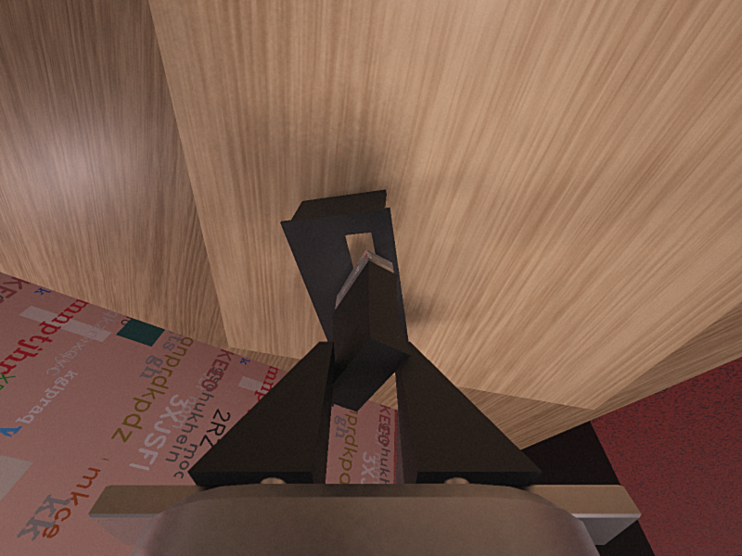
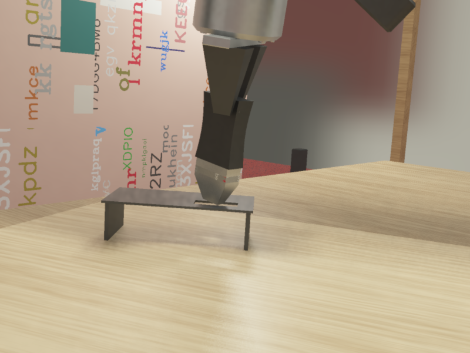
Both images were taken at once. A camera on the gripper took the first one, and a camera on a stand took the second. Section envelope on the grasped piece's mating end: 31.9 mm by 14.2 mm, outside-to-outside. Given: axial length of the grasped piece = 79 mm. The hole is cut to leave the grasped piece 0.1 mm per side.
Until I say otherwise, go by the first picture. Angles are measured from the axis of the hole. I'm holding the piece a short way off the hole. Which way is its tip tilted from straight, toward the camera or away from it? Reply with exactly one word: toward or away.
away
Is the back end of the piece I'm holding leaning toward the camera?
Yes.
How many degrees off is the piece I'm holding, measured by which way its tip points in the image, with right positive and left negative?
-4.5°
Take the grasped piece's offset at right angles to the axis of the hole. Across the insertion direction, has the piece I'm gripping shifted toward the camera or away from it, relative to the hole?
It has shifted away from the camera.
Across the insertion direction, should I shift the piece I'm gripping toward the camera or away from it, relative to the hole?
I should shift it toward the camera.
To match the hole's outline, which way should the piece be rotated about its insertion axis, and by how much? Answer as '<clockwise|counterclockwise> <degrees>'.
counterclockwise 40.4
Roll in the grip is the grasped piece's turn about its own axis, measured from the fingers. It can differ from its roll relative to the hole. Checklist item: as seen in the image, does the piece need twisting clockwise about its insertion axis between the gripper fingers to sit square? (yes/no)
No
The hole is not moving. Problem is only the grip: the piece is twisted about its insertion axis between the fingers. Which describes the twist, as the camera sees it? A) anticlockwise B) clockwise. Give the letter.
B
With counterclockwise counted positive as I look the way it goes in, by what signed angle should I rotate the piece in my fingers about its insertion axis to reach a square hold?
30.3°
